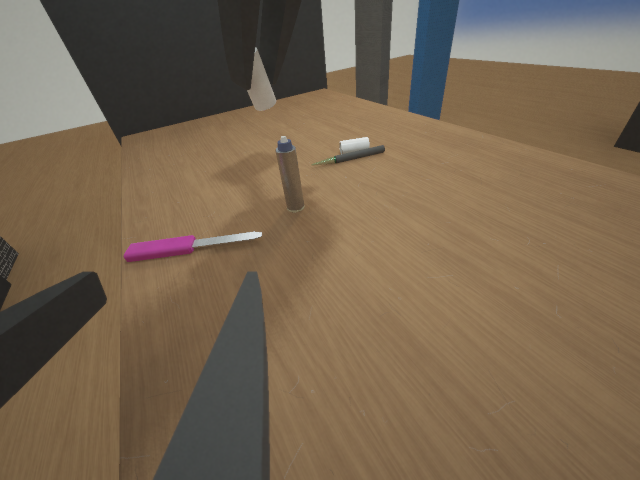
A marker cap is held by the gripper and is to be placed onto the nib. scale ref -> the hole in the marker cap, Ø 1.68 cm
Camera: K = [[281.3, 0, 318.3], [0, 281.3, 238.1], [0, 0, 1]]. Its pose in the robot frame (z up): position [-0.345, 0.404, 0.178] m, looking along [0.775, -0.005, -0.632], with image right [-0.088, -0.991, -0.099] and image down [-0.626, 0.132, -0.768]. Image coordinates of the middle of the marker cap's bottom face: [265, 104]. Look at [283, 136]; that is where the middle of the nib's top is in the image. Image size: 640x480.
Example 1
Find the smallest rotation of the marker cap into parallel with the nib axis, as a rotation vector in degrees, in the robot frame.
[9, 13, 0]
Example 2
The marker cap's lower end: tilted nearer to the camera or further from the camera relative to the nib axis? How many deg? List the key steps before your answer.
If it were straight, the marker cap would be seen about 77° from end-on
It's seen about 66° from end-on
Its top leans 77 - 66 = 11° nearer to the camera, so its lower end points further from the camera
Answer: Further, 11 deg
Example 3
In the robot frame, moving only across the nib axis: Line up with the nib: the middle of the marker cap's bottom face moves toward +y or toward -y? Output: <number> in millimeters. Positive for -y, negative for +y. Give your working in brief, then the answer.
Move to the right ≈ 10.5 mm, along [0.09, -1.00, 0.00]
Move further from the camera ≈ 5.4 mm, along [1.00, 0.09, 0.00]
y: 10.5 × -1.0 + 5.4 × 0.09 = -10.0 mm
Answer: 10.0
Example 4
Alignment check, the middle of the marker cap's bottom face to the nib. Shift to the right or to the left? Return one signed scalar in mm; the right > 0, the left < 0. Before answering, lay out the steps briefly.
Lower end at [265, 104], nib at [283, 136]
Gap along the axis ≈ 32.3 mm
Pushed straight on, it lands at [272, 140]
Its miss has a component of 10.7 px to the left
Scale that way ≈ 1.03 px/mm
Offset = 10.7 / 1.03 = 10.4 mm
Answer: 10.4
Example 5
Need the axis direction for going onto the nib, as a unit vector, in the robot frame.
[0.00, 0.00, -1.00]
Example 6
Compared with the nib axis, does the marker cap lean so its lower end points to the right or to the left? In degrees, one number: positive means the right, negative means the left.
11
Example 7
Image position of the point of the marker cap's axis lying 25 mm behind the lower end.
[254, 75]
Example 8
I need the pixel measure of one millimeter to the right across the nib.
1.0
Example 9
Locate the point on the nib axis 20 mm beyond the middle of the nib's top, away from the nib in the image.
[279, 115]
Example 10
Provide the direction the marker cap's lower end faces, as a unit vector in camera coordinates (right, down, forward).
[0.24, 0.58, 0.78]
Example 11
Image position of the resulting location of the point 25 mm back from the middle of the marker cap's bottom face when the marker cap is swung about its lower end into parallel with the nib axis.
[259, 72]
